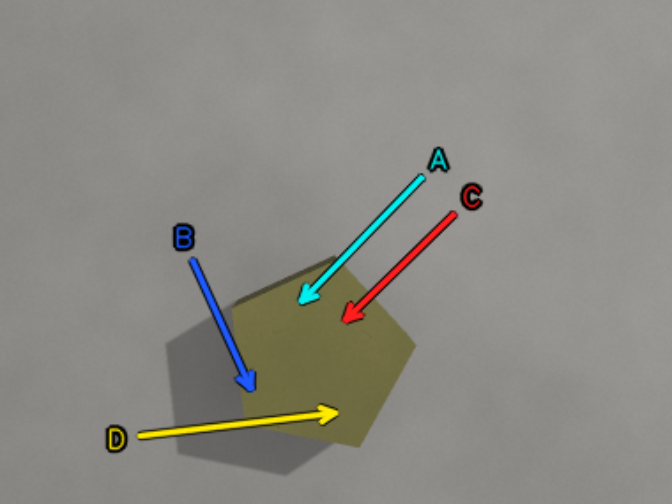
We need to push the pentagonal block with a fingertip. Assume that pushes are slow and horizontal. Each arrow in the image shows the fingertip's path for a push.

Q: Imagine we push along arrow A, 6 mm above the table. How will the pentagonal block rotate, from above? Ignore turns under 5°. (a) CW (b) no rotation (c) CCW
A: c
